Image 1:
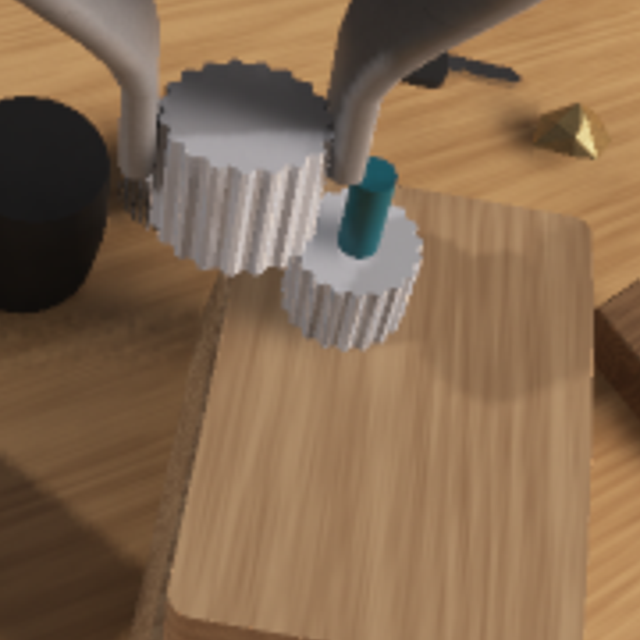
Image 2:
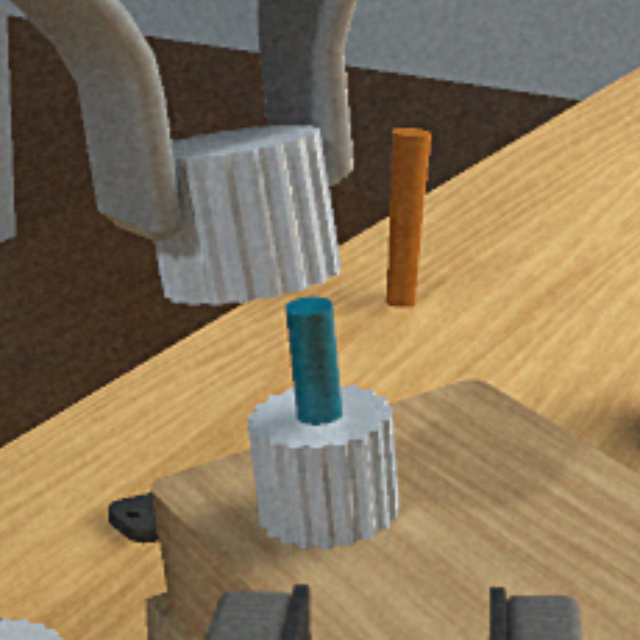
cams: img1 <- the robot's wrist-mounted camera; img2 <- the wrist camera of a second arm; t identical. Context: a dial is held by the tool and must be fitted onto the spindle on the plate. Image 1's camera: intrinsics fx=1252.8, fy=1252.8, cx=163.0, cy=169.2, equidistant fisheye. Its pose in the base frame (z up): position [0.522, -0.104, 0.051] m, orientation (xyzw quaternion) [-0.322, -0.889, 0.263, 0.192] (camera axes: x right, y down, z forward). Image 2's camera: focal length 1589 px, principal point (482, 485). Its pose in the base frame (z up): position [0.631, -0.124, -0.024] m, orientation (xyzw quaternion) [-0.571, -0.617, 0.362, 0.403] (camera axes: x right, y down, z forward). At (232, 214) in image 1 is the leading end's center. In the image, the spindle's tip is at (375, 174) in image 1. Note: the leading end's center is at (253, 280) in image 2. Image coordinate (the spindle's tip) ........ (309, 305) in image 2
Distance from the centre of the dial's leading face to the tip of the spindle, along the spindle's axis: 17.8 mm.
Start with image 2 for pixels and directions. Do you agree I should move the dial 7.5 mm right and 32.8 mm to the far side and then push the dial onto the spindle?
Not yet. Tilt the dial's back end 4 deg right and 9 deg to the near side, pivoting on its leading end. Then make that move, and slide it straight on.
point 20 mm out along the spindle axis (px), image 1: (395, 92)
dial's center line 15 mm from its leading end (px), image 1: (244, 133)
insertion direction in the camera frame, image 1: [-0.03, 0.62, 0.78]
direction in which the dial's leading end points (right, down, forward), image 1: [-0.07, 0.74, 0.67]
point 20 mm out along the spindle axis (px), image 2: (296, 182)
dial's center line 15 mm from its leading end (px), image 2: (233, 167)
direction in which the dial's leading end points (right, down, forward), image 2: [0.12, 0.93, 0.35]
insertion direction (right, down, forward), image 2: [0.04, 0.87, 0.49]
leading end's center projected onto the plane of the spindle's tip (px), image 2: (267, 401)
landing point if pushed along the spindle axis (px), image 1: (223, 284)
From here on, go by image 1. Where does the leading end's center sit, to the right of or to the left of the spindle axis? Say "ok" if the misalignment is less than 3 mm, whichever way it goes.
left
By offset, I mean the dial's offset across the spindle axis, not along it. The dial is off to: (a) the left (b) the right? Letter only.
a
